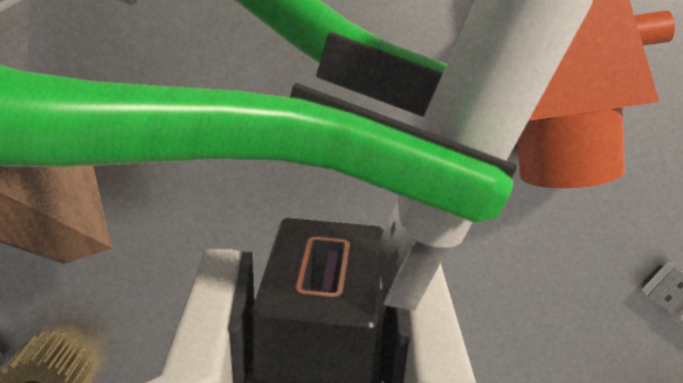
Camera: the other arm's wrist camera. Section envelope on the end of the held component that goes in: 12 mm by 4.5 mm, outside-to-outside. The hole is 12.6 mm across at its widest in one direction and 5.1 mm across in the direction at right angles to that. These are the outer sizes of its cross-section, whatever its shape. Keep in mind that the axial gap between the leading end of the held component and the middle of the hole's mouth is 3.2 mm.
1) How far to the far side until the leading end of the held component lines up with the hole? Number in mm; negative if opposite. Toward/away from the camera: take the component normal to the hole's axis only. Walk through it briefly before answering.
Tip at (396, 275), hole at (324, 265)
Gap along the axis ≈ 3.2 mm
Pushed straight in, it lands at (394, 294)
Its miss has a component of 23.9 px to the near side
Scale that way ≈ 4.33 px/mm
Offset = 23.9 / 4.33 = 5.5 mm
So: 5.5
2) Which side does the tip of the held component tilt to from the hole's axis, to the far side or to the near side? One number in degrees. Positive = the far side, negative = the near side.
7
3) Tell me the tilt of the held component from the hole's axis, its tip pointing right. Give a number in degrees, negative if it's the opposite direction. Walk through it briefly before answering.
Tip at (396, 275)
30 mm back along its center line: (485, 92)
If it were straight, that would be at (418, 65)
The difference has a component of 66.9 px right
At about 8.9 px/mm, that's 66.9 / 8.9 = 7.5 mm
Its back end leans asin(7.5 / 30) = 14° that way, so its tip points left
So: -14
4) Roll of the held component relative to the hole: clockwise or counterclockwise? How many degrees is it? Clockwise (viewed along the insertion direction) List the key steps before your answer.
Across its tip, its midline runs from (380, 272) to (411, 278)
Matched to the hole, that would run from (380, 270) to (411, 280)
So it's rolled about 7° counterclockwise
So: counterclockwise, 7°
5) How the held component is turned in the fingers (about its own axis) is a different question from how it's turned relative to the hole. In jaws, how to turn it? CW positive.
+14°
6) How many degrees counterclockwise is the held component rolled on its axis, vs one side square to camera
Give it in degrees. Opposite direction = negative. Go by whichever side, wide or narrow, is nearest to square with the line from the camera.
22
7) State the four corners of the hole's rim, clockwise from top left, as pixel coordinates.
(312, 239), (345, 242), (337, 293), (300, 290)
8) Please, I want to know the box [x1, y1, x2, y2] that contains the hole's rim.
[300, 239, 345, 293]
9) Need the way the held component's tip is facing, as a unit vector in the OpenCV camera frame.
[-0.29, 0.76, 0.58]
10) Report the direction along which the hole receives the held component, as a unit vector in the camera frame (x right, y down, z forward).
[-0.05, 0.87, 0.49]
